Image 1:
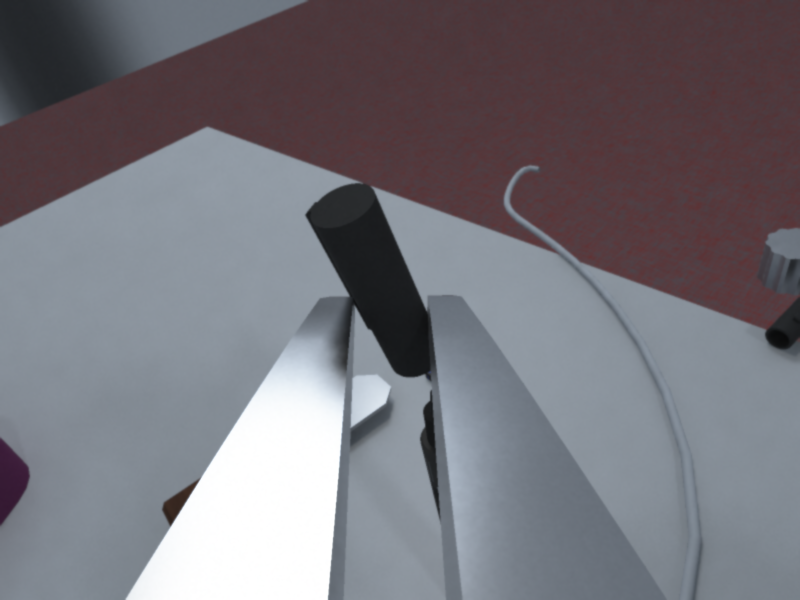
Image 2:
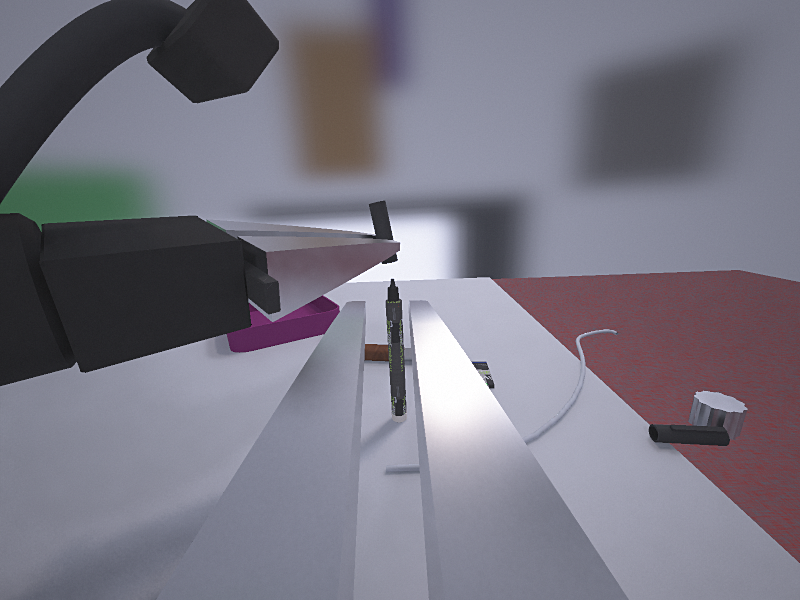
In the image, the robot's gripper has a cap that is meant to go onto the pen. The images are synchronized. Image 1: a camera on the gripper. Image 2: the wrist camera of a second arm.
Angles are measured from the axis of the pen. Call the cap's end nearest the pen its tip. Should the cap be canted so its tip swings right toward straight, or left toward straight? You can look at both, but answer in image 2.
Left

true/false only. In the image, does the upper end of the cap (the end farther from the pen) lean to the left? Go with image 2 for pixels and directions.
true

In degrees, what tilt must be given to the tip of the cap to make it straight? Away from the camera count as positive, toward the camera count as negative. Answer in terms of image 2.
+3.4°

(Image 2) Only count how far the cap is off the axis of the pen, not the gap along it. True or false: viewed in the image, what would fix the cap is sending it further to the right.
True

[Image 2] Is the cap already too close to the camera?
No
